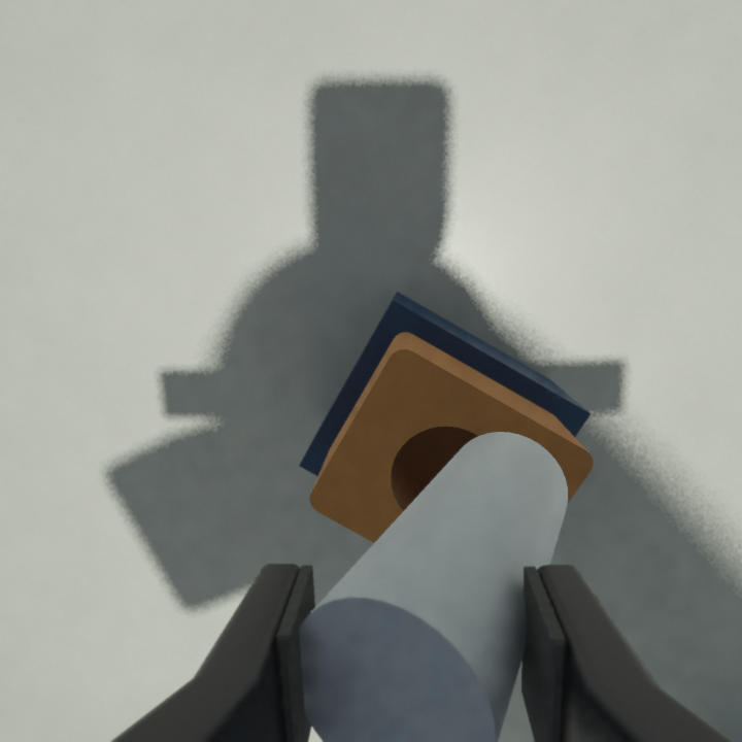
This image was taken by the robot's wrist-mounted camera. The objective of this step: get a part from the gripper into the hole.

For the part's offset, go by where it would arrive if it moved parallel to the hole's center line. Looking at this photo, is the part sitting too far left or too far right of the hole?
It's sitting too far right.

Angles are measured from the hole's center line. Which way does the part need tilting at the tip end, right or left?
Left

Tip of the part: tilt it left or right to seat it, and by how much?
Left by 21°

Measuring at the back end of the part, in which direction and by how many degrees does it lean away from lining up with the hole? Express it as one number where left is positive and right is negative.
+21°
